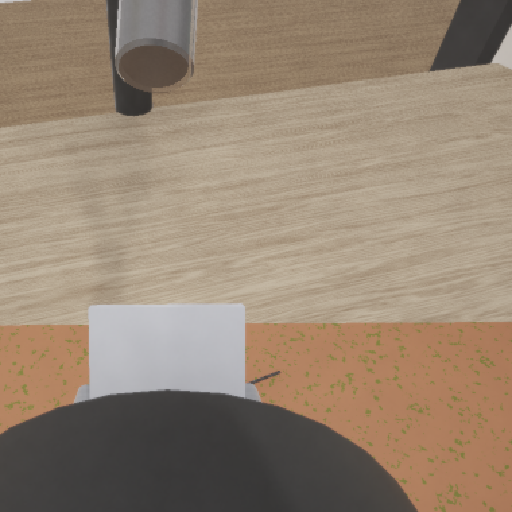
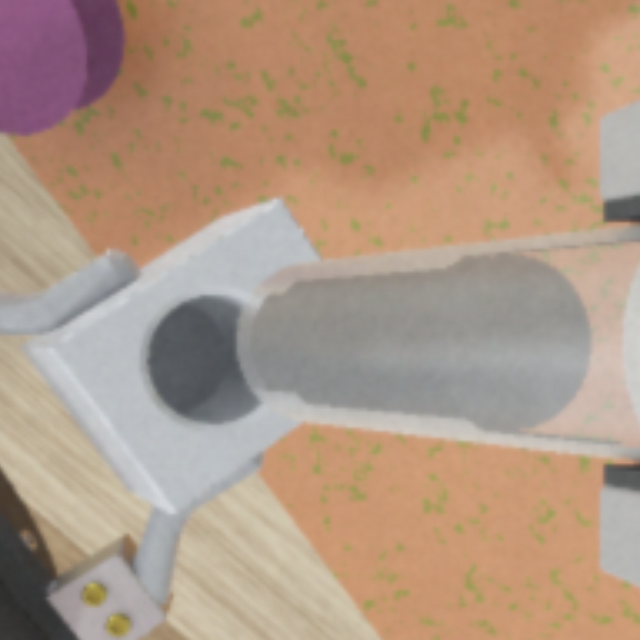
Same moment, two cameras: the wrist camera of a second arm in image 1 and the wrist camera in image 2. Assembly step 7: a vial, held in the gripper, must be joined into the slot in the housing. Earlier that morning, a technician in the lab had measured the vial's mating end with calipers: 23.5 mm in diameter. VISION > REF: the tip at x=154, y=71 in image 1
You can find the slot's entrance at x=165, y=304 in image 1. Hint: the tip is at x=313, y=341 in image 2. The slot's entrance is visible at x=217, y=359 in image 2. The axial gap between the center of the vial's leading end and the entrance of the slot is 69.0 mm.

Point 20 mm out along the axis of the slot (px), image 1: x=164, y=236
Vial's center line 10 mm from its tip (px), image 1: x=156, y=38
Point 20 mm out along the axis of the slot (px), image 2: x=240, y=360
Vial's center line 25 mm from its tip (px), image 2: x=384, y=342
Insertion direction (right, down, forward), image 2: [-0.47, 0.00, 0.88]
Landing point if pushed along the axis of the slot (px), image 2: x=216, y=342
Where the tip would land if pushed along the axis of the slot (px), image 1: x=156, y=305

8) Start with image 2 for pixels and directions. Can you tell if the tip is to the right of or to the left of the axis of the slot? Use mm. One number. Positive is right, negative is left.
-0.1

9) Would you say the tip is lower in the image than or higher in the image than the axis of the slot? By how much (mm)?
Higher, 3.2 mm

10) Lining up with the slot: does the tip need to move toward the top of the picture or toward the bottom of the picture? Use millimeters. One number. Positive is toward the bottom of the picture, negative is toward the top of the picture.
+3.2
